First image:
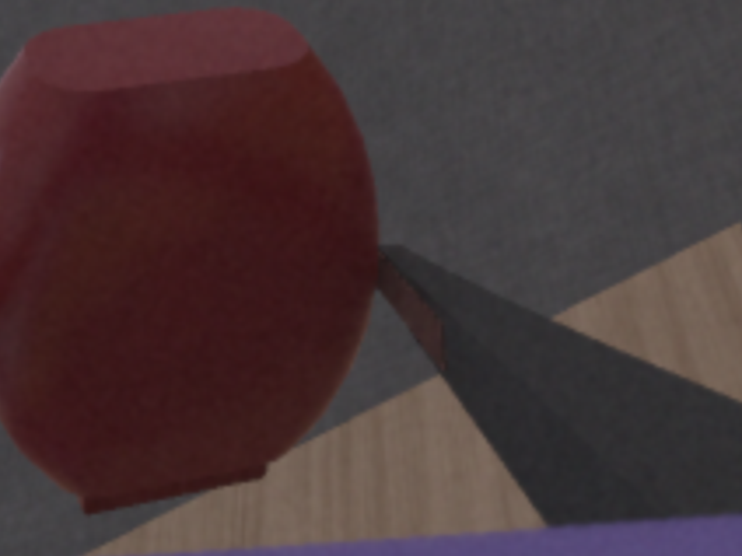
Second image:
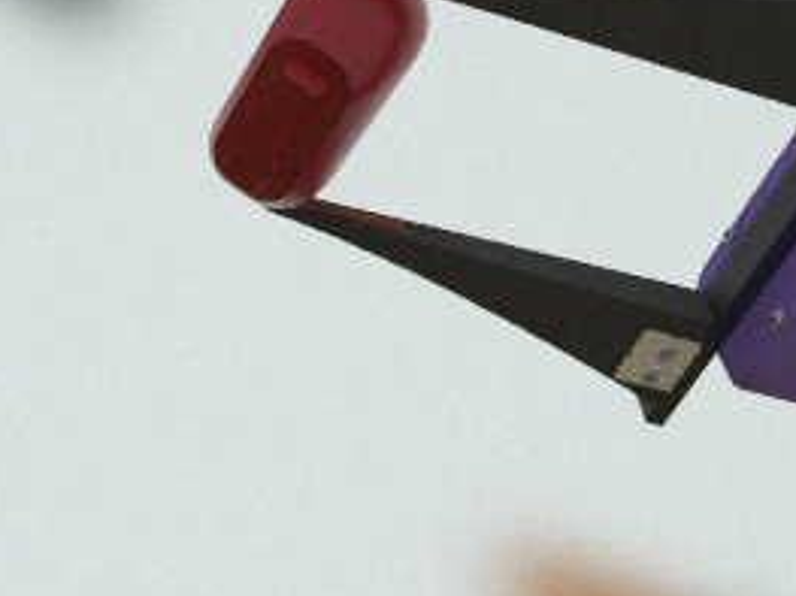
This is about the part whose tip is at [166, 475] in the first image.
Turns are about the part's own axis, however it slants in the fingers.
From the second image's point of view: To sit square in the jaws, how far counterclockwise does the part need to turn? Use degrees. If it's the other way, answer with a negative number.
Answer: 13

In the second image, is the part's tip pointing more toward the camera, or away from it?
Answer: Toward
